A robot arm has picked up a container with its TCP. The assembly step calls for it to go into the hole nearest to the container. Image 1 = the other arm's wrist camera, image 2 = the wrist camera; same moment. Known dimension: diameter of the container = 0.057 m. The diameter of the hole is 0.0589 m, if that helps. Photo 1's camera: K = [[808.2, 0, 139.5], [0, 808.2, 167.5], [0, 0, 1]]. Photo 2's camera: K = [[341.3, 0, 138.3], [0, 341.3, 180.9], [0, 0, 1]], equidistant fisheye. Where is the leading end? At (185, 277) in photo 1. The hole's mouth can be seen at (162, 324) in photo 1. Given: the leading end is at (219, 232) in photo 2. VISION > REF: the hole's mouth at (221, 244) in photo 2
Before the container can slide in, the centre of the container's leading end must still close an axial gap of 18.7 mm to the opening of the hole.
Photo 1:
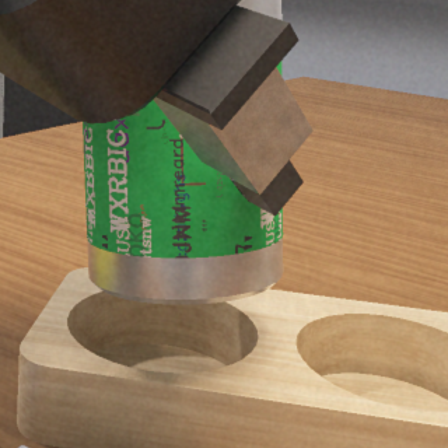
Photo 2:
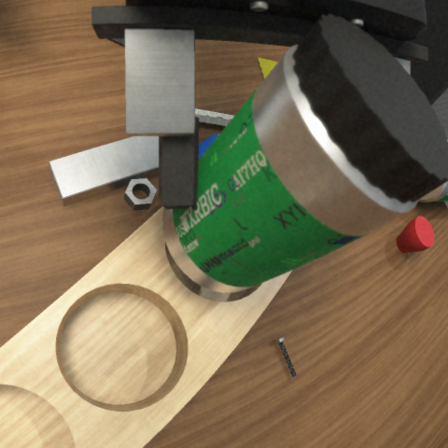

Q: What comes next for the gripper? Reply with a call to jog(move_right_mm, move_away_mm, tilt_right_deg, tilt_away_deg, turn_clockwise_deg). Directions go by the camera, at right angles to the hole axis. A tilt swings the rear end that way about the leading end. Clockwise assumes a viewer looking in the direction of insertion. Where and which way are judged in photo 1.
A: jog(-5.5, 6.0, 6, -7, 0)
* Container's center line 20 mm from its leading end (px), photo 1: (183, 211)
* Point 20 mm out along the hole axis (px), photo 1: (167, 264)
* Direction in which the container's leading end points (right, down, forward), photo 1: [0.03, 0.99, 0.13]
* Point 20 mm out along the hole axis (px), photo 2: (236, 230)
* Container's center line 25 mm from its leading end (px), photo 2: (250, 209)
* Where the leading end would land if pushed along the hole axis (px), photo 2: (206, 245)
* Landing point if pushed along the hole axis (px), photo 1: (179, 335)
